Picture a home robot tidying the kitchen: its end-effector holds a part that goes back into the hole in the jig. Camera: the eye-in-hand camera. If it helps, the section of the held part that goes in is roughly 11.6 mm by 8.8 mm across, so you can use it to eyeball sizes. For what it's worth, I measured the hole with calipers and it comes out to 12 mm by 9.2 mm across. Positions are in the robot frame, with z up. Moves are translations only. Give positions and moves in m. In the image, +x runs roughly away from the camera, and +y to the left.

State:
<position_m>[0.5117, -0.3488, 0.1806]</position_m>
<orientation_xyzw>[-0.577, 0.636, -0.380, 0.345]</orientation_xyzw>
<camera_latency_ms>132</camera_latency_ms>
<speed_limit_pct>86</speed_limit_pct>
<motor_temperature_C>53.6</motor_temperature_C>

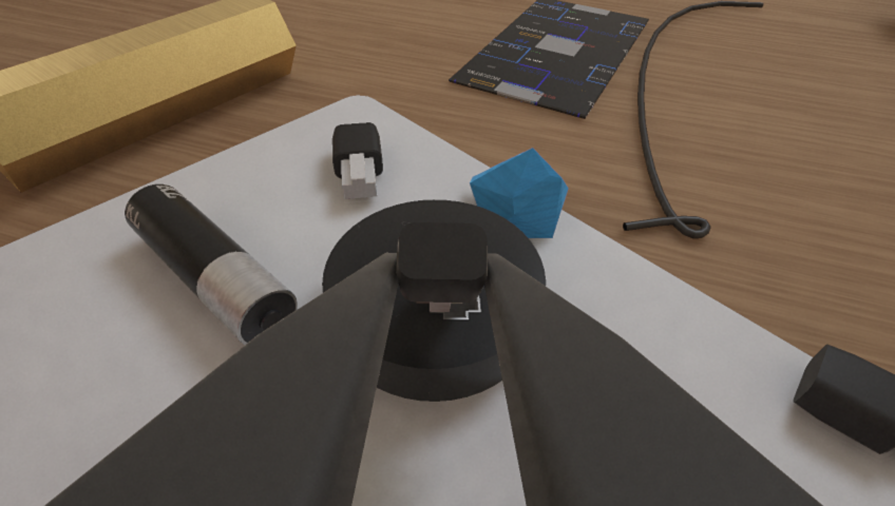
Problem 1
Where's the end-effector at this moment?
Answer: [0.5117, -0.3488, 0.1806]
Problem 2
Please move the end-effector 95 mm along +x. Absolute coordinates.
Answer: [0.6067, -0.3488, 0.1806]
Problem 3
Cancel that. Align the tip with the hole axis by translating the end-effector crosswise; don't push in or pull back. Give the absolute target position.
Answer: [0.5112, -0.3528, 0.1806]
